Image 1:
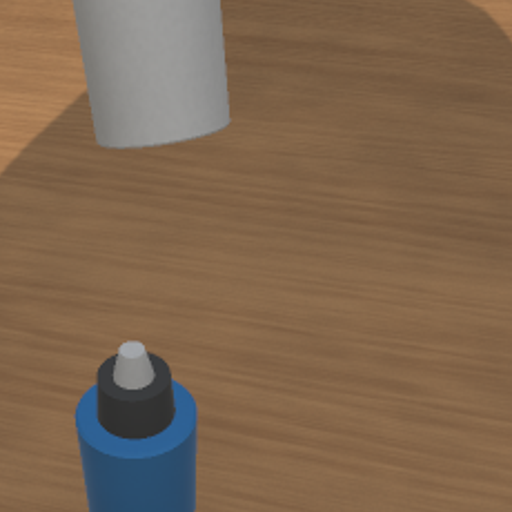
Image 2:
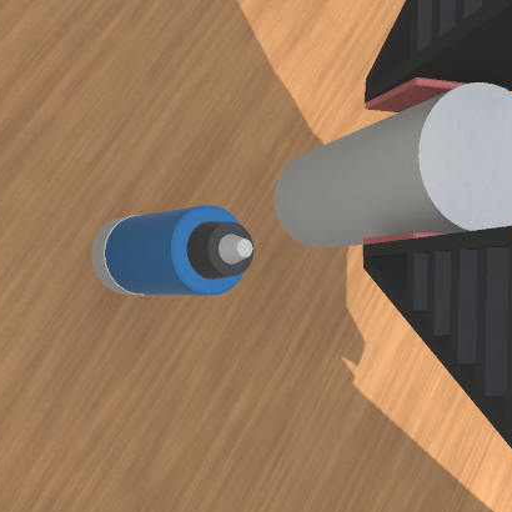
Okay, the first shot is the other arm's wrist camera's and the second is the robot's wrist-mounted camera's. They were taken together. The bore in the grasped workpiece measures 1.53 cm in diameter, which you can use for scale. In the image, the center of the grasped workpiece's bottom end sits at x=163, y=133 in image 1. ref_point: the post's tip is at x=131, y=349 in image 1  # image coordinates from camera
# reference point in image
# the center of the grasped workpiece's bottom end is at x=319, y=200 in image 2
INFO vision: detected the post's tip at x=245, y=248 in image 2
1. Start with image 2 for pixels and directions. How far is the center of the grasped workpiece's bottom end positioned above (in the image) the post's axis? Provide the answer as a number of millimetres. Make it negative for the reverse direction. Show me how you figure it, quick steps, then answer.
Leading end at x=319, y=200, post at x=245, y=248
Gap along the axis ≈ 31.9 mm
Pushed straight on, it lands at x=227, y=212
Its miss has a component of 37.1 px up in the image
Scale that way ≈ 4.47 px/mm
Offset = 37.1 / 4.47 = 8.3 mm
So: 8.3
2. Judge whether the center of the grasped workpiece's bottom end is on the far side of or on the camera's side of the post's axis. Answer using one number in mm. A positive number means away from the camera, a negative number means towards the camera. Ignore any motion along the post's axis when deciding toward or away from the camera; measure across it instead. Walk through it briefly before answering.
Image 2: leading end at x=319, y=200, post at x=245, y=248
Image 1: leading end at x=163, y=133, post at x=131, y=349
Let g be the gap along the axis, d the offset away from image 2's camera, and s the offset downward in image 2
s ≈ -8.3 mm
In image 2 it looks 14.9 mm out along the axis: 0.56 g + 0.82 d + 0.03 s = 14.9
In image 1 it looks 28.6 mm out along the axis: 0.77 g - 0.59 d - 0.26 s = 28.6
Solving: g = 31.8 mm, d = -3.3 mm
So: -3.3
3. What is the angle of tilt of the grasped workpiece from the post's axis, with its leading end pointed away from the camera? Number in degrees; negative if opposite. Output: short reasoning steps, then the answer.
If it were straight, the grasped workpiece would be seen about 40° from end-on
It's seen about 22° from end-on
Its rear end leans 40 - 22 = 18° towards the camera, so its leading end points away from the camera
So: 18
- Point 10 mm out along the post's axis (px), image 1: x=128, y=298
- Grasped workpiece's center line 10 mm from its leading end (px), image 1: x=152, y=49
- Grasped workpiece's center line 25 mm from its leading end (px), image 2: x=375, y=185
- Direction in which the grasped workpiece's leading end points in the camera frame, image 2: [-0.37, -0.05, 0.93]
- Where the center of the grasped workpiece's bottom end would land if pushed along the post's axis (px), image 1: x=167, y=322
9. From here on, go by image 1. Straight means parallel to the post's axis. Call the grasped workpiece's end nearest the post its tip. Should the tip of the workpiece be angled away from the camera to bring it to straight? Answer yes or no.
yes
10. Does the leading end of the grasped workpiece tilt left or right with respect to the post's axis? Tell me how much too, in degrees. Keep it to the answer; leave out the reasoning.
6 deg right
